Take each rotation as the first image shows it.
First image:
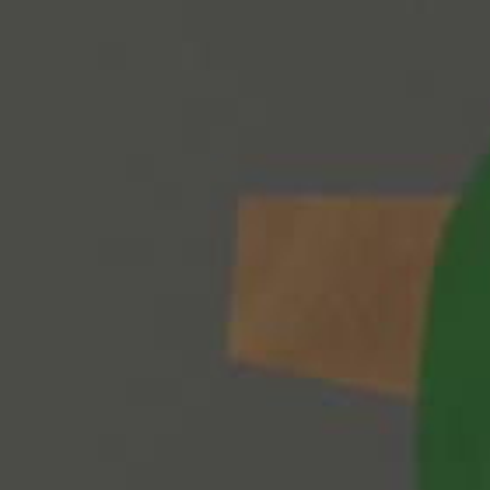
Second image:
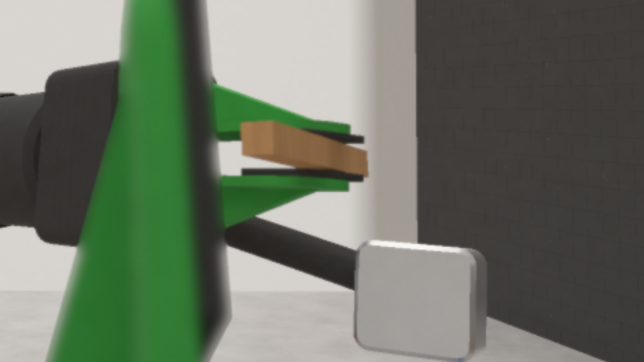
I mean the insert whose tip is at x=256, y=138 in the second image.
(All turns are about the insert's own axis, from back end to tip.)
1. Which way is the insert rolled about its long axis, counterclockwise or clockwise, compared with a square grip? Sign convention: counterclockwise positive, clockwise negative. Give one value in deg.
-5
